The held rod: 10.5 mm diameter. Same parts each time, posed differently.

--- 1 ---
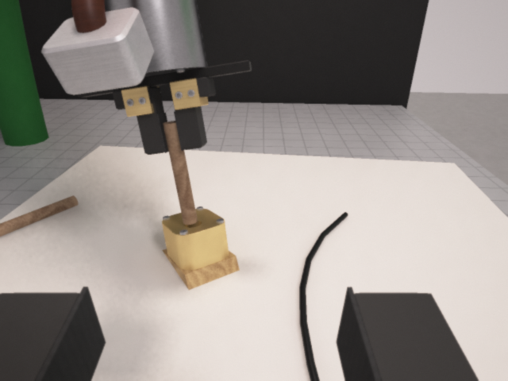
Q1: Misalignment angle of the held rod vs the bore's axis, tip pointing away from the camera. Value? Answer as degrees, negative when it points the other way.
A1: +3.2

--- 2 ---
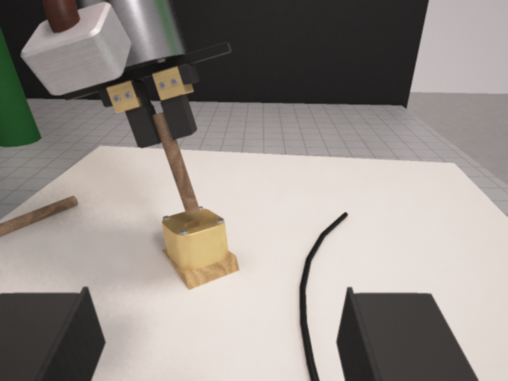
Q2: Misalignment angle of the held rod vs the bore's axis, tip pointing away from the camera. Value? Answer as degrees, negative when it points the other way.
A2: -3.1

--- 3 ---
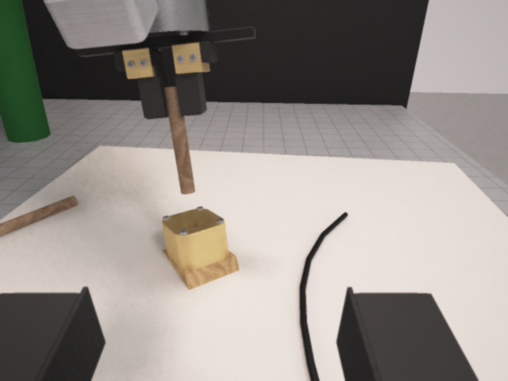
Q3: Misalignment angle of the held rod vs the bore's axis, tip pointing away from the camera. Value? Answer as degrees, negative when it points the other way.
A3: 0.0

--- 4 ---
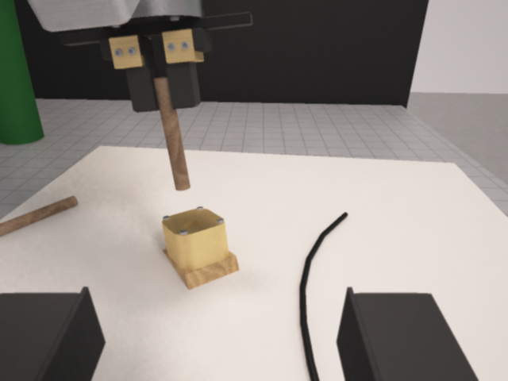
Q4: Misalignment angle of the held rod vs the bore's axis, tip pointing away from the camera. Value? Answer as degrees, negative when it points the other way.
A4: +5.3

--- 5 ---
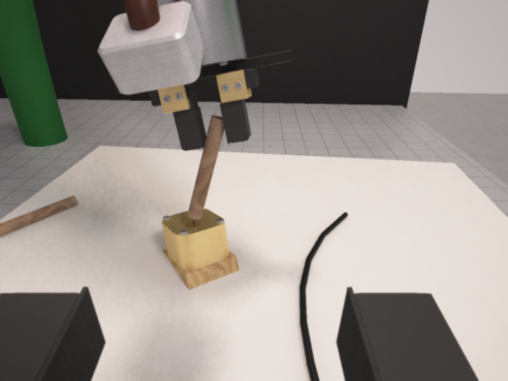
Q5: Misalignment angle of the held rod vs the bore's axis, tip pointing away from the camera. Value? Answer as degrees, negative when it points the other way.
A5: +6.9
